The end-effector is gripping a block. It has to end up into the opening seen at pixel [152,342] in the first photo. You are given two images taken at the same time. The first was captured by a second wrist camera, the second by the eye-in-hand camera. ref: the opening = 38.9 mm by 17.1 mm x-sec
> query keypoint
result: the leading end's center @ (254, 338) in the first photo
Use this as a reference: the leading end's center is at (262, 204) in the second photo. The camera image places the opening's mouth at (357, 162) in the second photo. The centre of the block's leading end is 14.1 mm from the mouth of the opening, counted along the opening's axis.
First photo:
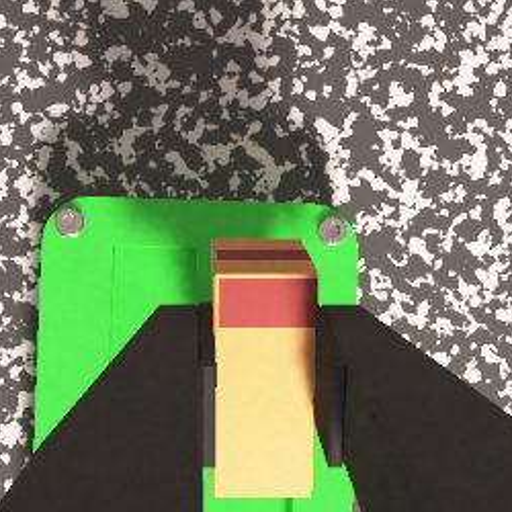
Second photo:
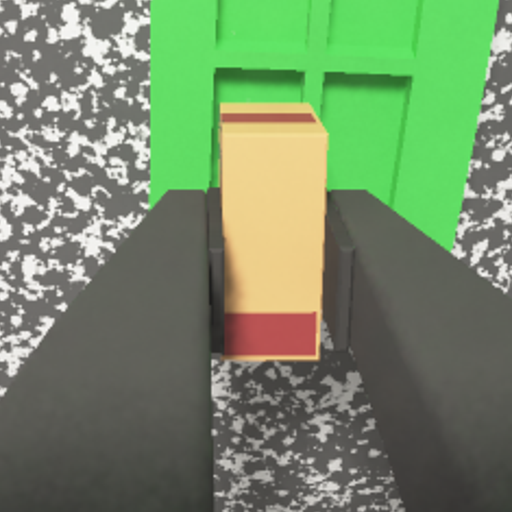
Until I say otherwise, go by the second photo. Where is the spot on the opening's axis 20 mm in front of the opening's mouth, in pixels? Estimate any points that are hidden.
(370, 219)

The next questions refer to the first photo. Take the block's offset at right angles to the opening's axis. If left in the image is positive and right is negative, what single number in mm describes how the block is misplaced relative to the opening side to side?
-19 mm

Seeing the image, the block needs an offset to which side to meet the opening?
The left

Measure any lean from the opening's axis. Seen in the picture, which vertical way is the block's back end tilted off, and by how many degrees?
Down, 17°

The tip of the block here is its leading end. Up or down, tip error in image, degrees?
Up 17°

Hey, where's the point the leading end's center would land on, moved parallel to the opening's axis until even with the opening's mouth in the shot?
(248, 338)

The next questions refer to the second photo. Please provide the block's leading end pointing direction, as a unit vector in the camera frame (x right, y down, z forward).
[0.00, -0.25, 0.97]

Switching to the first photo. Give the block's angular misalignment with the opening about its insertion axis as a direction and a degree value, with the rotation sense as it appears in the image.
anticlockwise 2 deg

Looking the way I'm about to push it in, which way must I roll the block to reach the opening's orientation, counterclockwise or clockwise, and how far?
Clockwise, 2°.

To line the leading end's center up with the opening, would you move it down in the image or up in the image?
Down

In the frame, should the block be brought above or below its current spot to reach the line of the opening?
Below

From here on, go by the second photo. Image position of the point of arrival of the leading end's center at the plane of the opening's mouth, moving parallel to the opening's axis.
(260, 164)

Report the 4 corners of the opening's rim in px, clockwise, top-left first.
(324, 71), (413, 75), (387, 243), (306, 241)

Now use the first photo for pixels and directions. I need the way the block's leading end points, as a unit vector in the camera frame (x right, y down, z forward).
[0.00, -0.25, 0.97]

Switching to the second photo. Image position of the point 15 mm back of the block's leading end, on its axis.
(268, 229)

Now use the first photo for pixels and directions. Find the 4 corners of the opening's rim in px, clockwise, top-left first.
(112, 244), (197, 247), (191, 441), (106, 439)

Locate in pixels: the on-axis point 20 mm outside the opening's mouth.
(149, 343)
